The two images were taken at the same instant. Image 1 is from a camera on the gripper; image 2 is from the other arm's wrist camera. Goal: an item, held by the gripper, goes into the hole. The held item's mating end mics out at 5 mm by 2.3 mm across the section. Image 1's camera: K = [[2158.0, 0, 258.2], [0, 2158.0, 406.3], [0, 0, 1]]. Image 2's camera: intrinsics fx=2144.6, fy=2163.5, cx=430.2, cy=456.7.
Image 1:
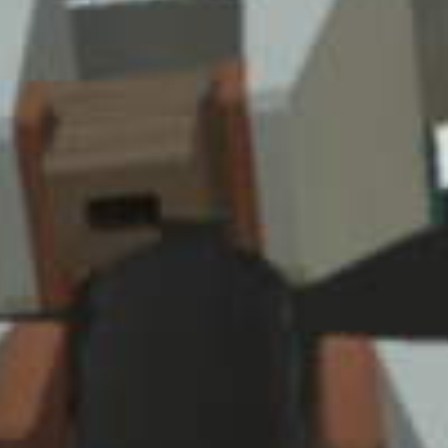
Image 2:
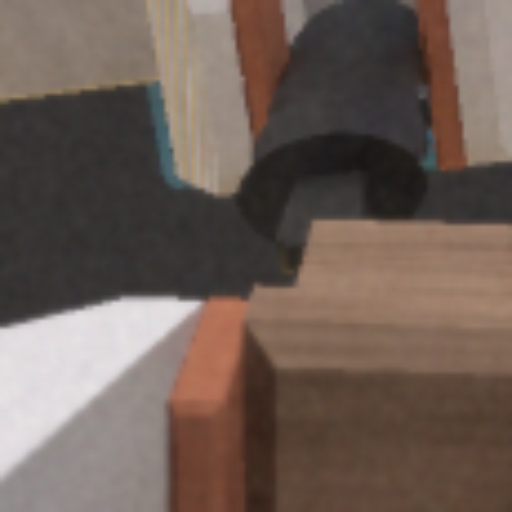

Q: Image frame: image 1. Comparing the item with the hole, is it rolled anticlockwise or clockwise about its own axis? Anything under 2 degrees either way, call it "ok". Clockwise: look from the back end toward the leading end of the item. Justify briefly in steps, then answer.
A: Across its leading end, its midline runs from (170, 228) to (222, 231)
Matched to the hole, that would run from (171, 232) to (222, 227)
So it's rolled about 9° clockwise
=> clockwise

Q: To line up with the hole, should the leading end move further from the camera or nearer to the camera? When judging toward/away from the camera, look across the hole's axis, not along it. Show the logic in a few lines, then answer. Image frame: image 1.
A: Image 1: leading end at (196, 230), hole at (123, 213)
Image 2: leading end at (318, 256), hole at (411, 291)
Let g be the gap along the axis, d the offset away from image 1's camera, and s the offset to the right in image 1
s ≈ 5.2 mm
In image 1 it looks -0.1 mm out along the axis: 0.27 g + 0.96 d - 0.06 s = -0.1
In image 2 it looks 1.4 mm out along the axis: 0.3 g - 0.89 d - 0.34 s = 1.4
Solving: g = 6.1 mm, d = -1.5 mm
=> further

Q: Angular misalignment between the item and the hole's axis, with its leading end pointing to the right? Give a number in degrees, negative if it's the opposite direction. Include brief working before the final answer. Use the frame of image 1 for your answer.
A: Leading end at (196, 230)
30 mm back along its center line: (189, 379)
If it were straight, that would be at (180, 375)
The difference has a component of 10.0 px to the right
At about 18.12 px/mm, that's 10.0 / 18.12 = 0.6 mm
Its back end leans asin(0.6 / 30) = 1° that way, so its leading end points to the left
=> -1

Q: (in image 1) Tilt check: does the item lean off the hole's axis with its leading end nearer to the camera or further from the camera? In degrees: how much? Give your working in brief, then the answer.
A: Leading end at (196, 230)
30 mm back along its center line: (189, 379)
If it were straight, that would be at (180, 375)
The difference has a component of 3.0 px further from the camera
At about 17.08 px/mm, that's 3.0 / 17.08 = 0.2 mm
Its back end leans asin(0.2 / 30) = 0° that way
=> 0 degrees

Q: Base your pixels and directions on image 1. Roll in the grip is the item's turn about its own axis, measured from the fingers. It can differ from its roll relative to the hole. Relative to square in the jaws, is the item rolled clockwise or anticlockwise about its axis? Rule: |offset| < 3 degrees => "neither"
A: neither
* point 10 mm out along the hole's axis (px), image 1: (113, 252)
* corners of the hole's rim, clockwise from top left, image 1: (82, 199), (158, 191), (163, 227), (87, 235)
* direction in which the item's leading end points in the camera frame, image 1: [-0.01, -0.35, 0.94]
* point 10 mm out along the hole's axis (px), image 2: (416, 240)
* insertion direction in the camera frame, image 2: [-0.02, 0.37, -0.93]
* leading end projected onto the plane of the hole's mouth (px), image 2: (310, 289)
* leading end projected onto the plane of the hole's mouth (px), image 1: (199, 206)

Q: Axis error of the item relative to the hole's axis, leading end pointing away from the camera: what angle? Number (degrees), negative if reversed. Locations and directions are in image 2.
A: -1
